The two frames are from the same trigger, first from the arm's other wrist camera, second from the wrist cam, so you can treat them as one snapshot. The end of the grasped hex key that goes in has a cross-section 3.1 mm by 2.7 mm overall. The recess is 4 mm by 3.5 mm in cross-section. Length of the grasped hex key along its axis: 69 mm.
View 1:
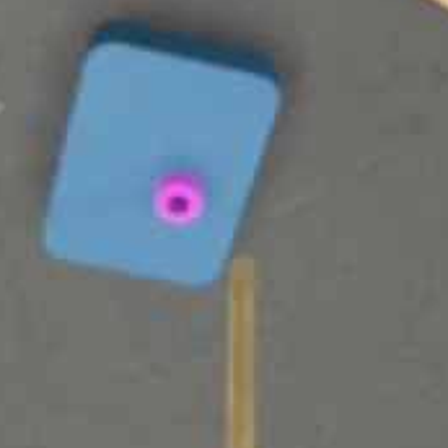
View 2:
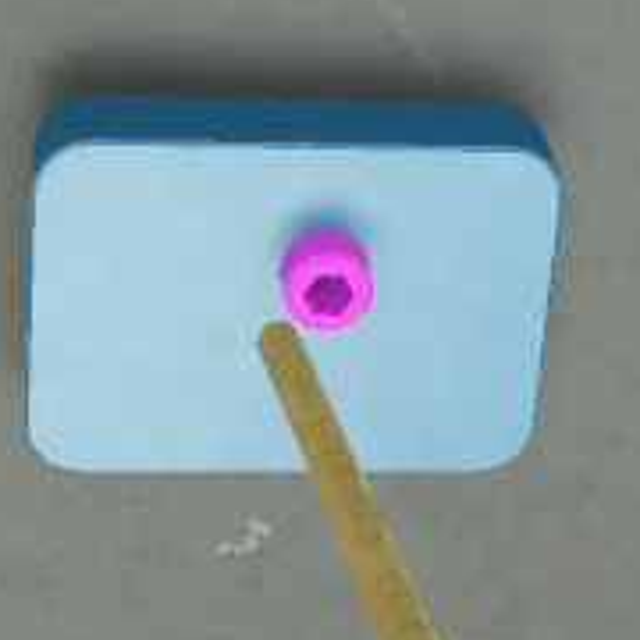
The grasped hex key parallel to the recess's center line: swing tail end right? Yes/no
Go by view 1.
Yes
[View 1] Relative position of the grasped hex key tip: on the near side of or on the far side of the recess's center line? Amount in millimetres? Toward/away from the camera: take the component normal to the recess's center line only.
Near side, 3.4 mm
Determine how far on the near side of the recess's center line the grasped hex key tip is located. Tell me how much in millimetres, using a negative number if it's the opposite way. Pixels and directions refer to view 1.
3.4
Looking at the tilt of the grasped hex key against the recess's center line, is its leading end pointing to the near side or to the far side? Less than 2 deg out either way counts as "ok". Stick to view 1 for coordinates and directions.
Near side
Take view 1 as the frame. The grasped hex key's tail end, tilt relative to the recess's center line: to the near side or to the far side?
Far side
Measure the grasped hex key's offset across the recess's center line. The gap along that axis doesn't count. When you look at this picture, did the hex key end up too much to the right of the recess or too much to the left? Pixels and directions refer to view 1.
right
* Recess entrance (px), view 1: [178, 204]
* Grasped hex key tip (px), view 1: [242, 262]
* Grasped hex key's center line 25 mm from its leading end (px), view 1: [241, 416]
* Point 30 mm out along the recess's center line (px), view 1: [175, 341]
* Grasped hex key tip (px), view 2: [276, 337]
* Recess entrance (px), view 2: [329, 295]
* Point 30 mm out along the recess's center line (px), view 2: [370, 540]
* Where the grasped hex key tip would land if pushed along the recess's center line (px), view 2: [259, 203]
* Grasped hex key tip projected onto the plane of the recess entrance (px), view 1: [238, 185]
